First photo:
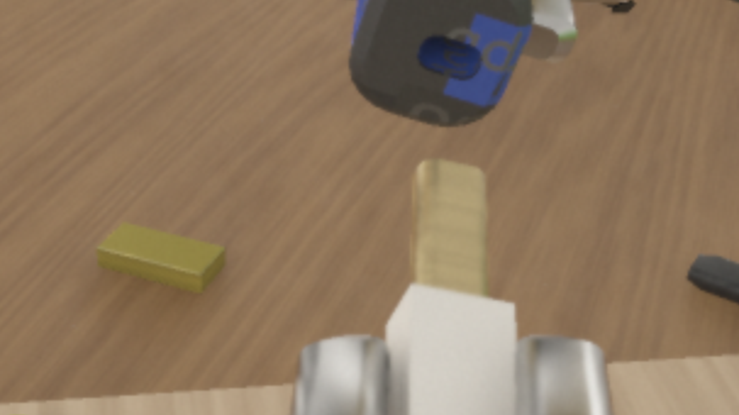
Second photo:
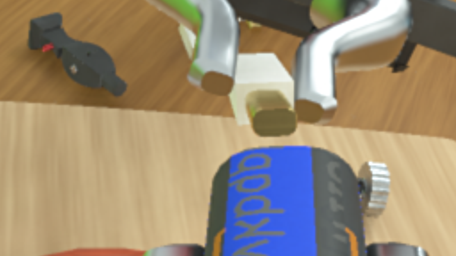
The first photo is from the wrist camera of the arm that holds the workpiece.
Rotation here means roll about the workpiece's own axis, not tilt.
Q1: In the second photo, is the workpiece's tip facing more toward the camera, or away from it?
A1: Toward
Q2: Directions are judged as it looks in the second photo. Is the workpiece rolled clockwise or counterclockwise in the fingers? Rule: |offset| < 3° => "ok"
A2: Counterclockwise
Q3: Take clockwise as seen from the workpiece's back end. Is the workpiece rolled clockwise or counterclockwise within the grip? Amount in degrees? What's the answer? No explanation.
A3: 20° clockwise
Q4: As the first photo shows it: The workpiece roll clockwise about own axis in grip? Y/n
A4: Yes
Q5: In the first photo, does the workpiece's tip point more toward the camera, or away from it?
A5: Away
